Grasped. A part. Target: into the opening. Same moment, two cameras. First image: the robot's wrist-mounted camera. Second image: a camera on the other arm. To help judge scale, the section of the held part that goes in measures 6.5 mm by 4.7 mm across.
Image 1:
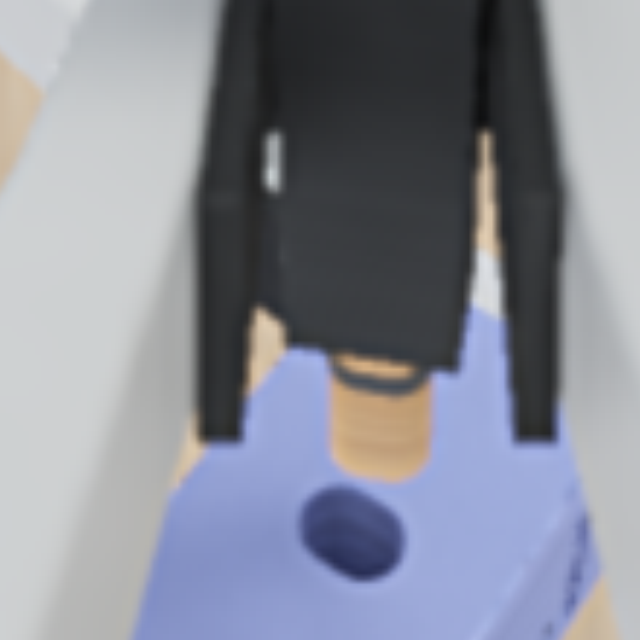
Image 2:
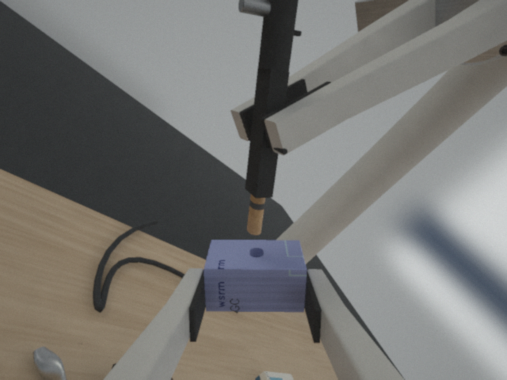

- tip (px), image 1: (380, 444)
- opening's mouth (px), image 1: (352, 532)
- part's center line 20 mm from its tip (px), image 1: (381, 266)
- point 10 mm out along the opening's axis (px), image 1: (357, 437)
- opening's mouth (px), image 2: (256, 252)
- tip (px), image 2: (253, 231)
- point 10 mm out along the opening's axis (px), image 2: (256, 229)
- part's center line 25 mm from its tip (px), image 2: (261, 168)
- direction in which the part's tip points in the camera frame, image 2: [-0.11, 0.94, 0.32]
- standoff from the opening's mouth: 9 mm
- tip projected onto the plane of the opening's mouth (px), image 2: (253, 251)
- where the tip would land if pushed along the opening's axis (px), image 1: (374, 527)

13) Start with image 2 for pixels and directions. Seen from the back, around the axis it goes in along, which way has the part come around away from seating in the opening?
Counterclockwise

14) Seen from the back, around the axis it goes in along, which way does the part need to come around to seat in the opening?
Clockwise

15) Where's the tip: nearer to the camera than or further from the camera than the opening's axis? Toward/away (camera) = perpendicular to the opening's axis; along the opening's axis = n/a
further

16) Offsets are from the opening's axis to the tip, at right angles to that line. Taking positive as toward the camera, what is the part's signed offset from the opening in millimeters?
-1 mm

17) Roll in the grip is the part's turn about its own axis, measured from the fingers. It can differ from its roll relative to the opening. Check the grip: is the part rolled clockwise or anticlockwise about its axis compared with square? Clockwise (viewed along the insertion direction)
clockwise

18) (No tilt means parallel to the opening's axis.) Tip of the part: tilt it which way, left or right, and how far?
6° to the right

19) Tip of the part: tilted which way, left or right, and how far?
6° to the left

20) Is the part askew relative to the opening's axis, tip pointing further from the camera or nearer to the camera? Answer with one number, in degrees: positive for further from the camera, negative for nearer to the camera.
-1

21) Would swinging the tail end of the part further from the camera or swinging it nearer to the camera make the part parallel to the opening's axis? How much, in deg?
1° nearer

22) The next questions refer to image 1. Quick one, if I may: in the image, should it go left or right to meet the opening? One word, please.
left

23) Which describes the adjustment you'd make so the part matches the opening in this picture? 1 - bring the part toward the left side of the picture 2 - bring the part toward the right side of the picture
1

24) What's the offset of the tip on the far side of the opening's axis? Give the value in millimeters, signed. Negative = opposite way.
0
